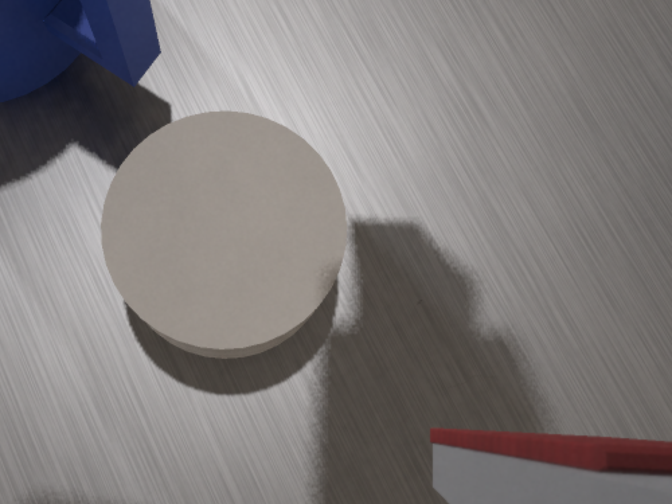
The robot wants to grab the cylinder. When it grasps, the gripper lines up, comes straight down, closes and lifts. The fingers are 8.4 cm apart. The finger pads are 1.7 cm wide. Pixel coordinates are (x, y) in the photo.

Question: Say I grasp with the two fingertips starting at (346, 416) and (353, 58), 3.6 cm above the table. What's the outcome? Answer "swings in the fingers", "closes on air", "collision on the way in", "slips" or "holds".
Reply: closes on air
